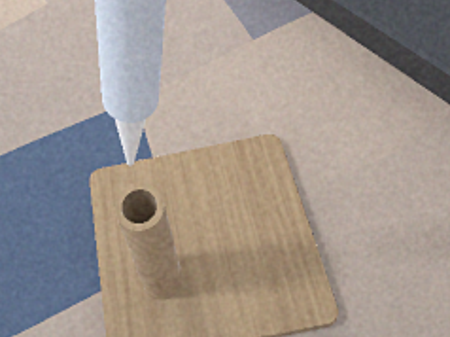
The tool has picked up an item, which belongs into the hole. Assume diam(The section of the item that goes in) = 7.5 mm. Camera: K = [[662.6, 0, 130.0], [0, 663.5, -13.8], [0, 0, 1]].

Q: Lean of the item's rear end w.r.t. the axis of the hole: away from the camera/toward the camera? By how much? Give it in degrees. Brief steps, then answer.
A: Tip at [130, 162]
50 mm back along its center line: [130, 39]
If it were straight, that would be at [85, 16]
The difference has a component of 32.6 px toward the camera
At about 4.64 px/mm, that's 32.6 / 4.64 = 7.0 mm
Its rear end leans asin(7.0 / 50) = 8° that way, so its tip points away from the camera
=> toward, 8°
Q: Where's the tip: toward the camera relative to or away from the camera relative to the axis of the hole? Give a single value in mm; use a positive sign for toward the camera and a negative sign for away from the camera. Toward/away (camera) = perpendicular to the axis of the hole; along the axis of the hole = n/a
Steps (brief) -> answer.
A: Tip at [130, 162], hole at [139, 206]
Gap along the axis ≈ 14.2 mm
Pushed straight in, it lands at [139, 191]
Its miss has a component of 13.6 px away from the camera
Scale that way ≈ 4.0 px/mm
Offset = 13.6 / 4.0 = 3.4 mm
=> -3.4
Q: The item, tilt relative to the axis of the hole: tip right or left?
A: left
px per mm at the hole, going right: 4.3
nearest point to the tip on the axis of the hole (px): [130, 177]
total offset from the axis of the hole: 3.6 mm
